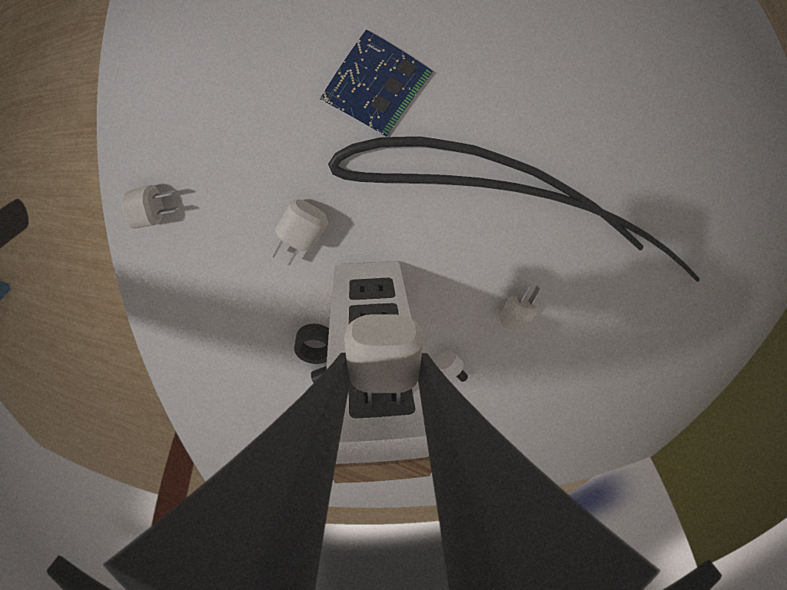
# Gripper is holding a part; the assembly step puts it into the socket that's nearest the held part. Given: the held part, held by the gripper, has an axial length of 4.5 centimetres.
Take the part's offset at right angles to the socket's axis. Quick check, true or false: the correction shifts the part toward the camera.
False
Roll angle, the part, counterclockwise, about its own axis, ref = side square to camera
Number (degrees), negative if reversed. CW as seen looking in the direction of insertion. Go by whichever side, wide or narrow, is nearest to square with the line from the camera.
-0.8
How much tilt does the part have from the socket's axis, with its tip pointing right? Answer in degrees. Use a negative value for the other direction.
-0.6
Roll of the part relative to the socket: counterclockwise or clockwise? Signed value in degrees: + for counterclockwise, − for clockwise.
-5.0
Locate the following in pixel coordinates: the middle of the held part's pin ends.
[384, 399]
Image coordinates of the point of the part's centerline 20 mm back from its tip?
[384, 372]
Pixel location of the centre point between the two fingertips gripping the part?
[384, 365]
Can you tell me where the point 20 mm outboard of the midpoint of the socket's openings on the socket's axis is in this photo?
[379, 368]
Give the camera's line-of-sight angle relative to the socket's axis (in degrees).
35.3°
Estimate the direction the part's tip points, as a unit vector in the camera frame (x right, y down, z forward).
[-0.02, 0.80, 0.59]
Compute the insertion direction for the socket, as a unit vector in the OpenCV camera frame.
[-0.01, 0.80, 0.60]
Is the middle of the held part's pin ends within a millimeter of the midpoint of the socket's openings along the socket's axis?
yes
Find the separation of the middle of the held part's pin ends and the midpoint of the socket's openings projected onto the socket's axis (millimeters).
0.2 mm
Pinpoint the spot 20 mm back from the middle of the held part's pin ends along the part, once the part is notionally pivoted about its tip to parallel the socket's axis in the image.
[383, 372]
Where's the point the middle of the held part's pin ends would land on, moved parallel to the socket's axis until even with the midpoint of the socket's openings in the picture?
[384, 399]
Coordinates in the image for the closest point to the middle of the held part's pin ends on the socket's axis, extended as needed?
[380, 394]
